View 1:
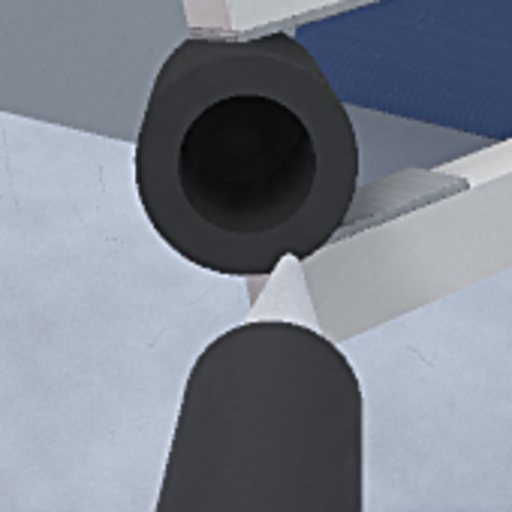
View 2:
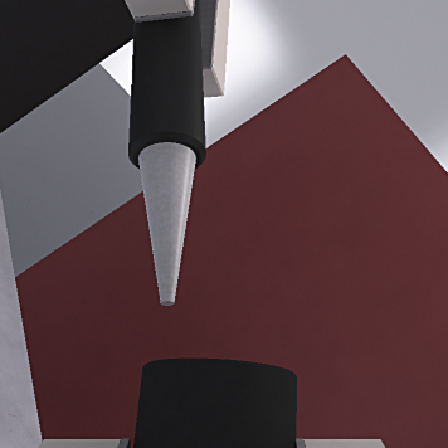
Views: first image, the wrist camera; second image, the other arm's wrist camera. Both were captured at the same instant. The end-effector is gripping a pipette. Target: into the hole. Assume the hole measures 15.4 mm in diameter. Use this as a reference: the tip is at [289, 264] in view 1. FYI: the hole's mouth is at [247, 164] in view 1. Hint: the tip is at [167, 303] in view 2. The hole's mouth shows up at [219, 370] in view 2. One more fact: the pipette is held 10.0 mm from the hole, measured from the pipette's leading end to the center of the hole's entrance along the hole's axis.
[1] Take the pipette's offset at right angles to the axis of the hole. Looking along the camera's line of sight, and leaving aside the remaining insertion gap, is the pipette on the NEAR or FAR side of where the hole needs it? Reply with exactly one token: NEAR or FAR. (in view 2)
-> NEAR

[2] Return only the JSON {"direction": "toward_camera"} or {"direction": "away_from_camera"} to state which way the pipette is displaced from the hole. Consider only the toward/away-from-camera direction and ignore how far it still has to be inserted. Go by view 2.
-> {"direction": "toward_camera"}

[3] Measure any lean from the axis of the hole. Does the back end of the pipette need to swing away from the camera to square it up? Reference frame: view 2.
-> No

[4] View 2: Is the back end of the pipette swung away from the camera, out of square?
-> Yes

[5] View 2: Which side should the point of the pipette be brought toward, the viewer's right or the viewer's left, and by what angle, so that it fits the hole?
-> The viewer's left, 6.0°
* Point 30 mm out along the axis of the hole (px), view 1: [255, 225]
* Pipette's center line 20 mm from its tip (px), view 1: [279, 351]
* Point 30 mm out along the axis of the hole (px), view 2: [230, 201]
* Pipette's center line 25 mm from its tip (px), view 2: [167, 177]
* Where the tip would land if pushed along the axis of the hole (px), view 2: [161, 365]
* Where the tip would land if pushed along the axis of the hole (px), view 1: [284, 242]
